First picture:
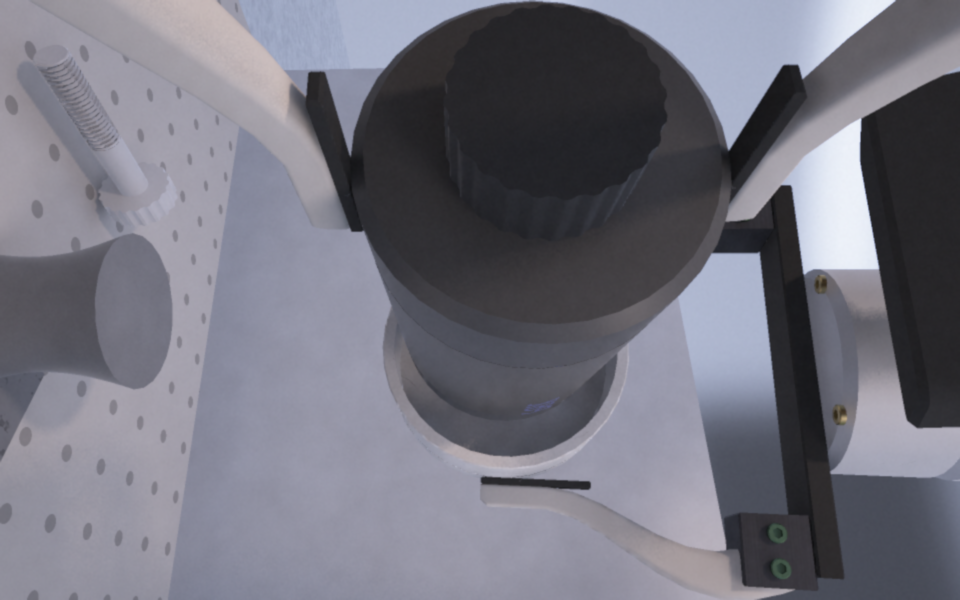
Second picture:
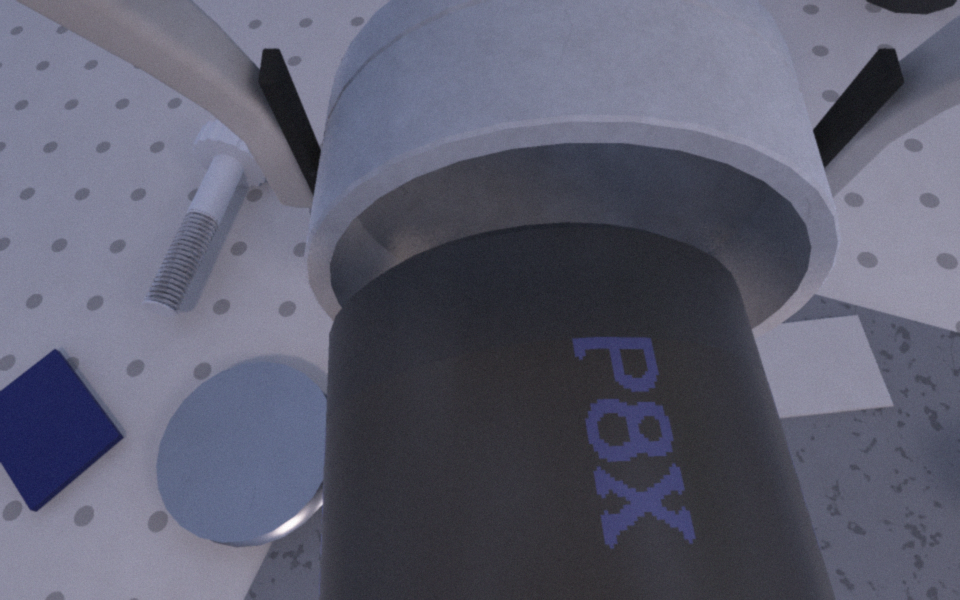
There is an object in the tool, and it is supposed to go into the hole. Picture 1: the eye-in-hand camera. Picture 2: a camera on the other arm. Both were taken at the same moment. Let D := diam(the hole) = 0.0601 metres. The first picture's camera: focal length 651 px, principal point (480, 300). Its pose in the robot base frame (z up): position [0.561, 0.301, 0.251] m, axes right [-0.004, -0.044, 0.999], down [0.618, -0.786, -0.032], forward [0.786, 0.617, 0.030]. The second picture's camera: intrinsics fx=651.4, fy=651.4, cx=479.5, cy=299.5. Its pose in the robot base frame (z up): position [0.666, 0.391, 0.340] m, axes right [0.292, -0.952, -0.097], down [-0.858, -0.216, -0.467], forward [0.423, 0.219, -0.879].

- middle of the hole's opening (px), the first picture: (506, 343)
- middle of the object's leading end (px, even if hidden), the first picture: (502, 323)
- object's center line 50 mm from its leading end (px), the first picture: (518, 258)
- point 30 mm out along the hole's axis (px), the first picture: (512, 302)
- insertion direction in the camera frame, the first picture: [-0.01, 0.37, 0.93]
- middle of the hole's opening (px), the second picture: (561, 297)
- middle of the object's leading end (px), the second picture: (531, 328)
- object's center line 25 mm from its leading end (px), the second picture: (556, 528)
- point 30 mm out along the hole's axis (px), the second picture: (573, 536)
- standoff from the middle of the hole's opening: 0.0041 m
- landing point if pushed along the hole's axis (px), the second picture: (530, 301)
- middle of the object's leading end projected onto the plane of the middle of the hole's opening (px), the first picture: (502, 328)
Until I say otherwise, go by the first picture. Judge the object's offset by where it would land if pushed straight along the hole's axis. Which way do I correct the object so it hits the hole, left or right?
right
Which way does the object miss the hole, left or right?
left
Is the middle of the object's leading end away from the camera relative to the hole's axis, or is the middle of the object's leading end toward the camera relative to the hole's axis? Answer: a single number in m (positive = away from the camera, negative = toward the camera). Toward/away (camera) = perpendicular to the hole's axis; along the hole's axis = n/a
0.0039
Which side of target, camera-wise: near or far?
Far.
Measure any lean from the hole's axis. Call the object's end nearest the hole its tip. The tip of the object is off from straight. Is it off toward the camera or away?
away
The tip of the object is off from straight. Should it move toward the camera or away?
toward
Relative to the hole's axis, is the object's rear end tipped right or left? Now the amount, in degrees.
right, 1.4 degrees
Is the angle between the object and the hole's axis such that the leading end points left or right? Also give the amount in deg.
left, 1.4 degrees
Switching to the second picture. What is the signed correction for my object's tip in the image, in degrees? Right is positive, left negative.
5.2°
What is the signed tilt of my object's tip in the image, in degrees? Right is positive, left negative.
-5.2°
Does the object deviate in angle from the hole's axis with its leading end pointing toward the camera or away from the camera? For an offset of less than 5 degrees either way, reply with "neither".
neither
